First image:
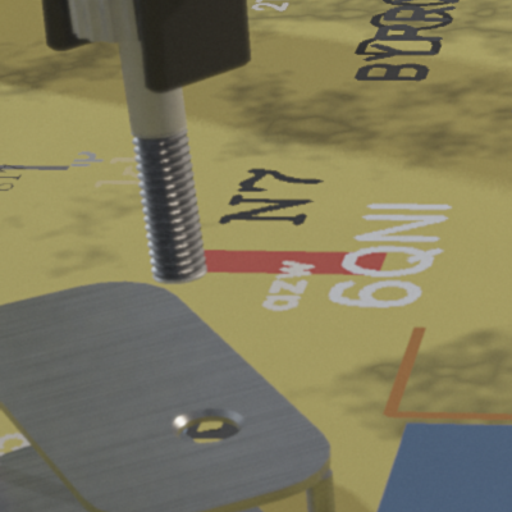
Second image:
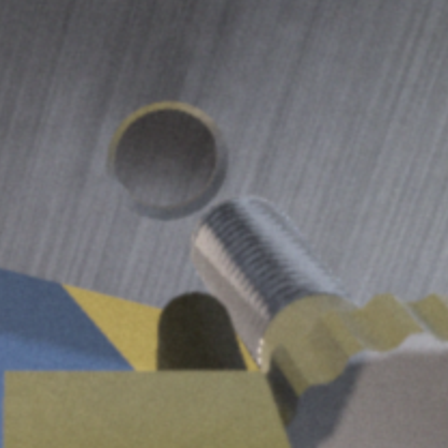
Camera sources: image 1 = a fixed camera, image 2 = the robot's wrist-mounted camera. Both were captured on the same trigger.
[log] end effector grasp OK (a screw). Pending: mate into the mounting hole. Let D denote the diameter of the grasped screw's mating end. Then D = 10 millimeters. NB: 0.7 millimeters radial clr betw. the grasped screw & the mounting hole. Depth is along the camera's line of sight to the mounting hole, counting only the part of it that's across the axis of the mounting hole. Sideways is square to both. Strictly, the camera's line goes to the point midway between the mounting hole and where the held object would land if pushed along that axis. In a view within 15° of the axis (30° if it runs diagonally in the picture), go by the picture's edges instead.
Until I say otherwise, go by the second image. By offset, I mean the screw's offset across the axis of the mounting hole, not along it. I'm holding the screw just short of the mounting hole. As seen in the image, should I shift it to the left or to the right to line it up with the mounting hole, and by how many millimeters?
To the left, 4 mm
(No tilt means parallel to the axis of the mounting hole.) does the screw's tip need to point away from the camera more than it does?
yes
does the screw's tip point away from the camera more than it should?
no
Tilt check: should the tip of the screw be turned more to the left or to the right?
right
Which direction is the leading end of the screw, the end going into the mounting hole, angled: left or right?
left
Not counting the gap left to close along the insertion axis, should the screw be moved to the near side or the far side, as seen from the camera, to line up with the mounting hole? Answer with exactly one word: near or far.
near
